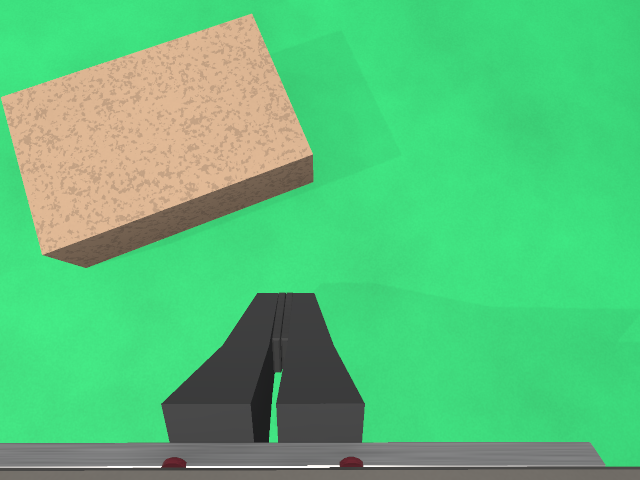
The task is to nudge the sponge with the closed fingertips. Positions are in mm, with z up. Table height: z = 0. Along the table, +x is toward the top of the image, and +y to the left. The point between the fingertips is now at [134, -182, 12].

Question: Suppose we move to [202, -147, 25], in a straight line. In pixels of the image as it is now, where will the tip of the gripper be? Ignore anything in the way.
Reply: [187, 109]

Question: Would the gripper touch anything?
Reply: Yes.

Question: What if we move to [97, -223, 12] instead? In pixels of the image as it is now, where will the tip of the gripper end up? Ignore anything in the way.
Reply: [408, 422]
